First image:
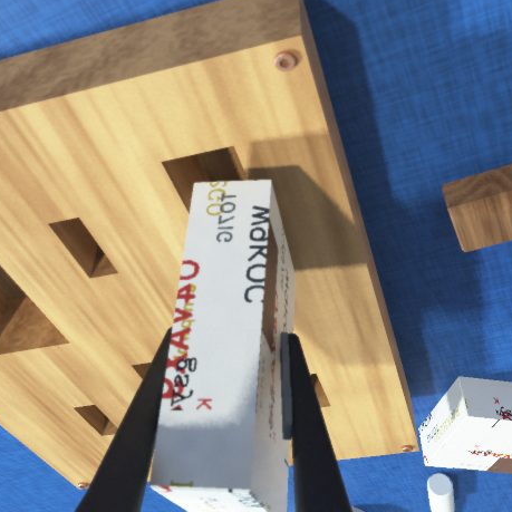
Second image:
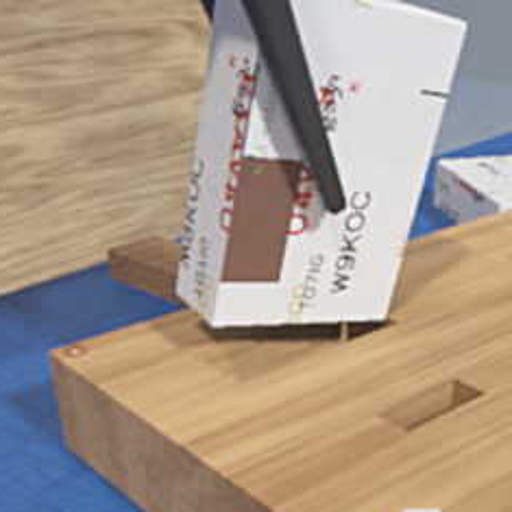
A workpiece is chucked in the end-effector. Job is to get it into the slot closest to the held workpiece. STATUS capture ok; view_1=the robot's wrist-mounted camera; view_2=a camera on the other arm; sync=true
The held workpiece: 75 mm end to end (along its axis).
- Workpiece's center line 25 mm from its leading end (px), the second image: [303, 216]
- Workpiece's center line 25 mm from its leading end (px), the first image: [243, 311]
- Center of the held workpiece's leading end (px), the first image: [250, 233]
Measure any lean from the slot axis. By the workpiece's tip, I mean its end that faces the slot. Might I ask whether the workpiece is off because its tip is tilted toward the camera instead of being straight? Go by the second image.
Yes
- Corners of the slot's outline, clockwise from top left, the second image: [191, 354], [347, 300], [399, 322], [240, 382]
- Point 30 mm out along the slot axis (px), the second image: [298, 227]
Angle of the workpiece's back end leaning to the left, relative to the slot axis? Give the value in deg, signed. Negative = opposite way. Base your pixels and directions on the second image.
-12
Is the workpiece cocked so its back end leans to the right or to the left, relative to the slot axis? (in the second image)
Right
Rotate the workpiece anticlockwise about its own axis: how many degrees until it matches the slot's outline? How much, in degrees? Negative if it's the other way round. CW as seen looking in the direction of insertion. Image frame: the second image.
+8
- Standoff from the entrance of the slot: 6.4 mm
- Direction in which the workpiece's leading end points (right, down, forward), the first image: [0.07, -0.83, 0.56]
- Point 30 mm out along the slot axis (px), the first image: [223, 301]
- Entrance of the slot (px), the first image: [229, 220]
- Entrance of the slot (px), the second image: [298, 338]
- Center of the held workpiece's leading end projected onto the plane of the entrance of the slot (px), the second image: [284, 329]
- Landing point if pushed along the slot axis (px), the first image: [250, 217]
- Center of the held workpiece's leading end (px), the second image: [283, 307]
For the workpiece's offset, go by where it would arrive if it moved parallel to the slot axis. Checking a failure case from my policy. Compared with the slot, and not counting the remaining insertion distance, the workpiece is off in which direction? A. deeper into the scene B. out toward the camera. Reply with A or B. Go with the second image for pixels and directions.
A
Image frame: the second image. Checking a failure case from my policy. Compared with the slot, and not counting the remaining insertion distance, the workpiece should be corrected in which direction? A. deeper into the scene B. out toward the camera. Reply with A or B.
B
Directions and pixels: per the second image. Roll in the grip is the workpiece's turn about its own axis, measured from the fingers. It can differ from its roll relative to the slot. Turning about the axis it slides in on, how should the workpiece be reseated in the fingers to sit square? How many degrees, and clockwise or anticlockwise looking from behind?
12 degrees clockwise
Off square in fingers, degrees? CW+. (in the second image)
-12°
